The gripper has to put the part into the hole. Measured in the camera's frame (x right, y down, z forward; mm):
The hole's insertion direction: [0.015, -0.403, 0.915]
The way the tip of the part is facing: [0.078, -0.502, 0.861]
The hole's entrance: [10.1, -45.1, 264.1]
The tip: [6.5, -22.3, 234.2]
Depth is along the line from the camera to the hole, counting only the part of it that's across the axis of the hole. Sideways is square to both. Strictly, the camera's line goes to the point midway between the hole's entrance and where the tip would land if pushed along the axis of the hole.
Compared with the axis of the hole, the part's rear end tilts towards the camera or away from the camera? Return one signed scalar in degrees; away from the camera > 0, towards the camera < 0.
6
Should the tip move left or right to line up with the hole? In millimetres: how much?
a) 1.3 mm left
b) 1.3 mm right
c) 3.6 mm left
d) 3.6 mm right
d
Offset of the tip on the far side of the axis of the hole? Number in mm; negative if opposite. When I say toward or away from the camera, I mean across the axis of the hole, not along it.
8.6
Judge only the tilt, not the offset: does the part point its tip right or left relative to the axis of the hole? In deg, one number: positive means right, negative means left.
4
